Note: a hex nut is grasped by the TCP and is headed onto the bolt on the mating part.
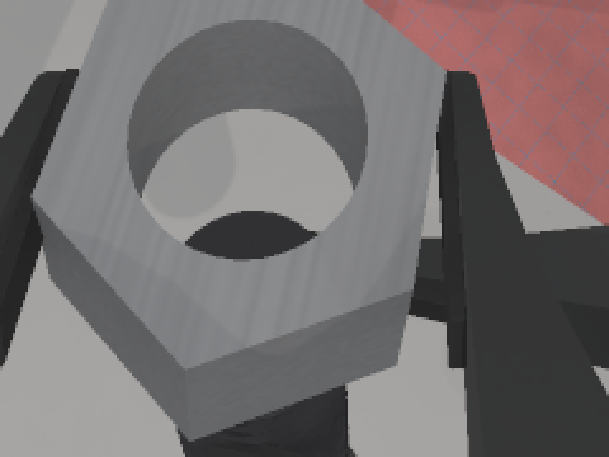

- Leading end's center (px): (247, 216)
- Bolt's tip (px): (247, 307)
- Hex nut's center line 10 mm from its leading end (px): (248, 168)
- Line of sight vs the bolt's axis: 20 deg
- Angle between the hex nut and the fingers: 67 deg
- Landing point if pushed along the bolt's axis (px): (257, 283)
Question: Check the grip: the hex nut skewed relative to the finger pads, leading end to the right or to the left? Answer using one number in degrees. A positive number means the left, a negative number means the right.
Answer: 5
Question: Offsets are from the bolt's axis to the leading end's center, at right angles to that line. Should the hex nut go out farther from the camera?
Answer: No
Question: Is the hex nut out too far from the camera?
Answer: Yes
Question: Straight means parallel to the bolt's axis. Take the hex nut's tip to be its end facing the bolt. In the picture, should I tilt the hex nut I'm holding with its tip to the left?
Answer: No
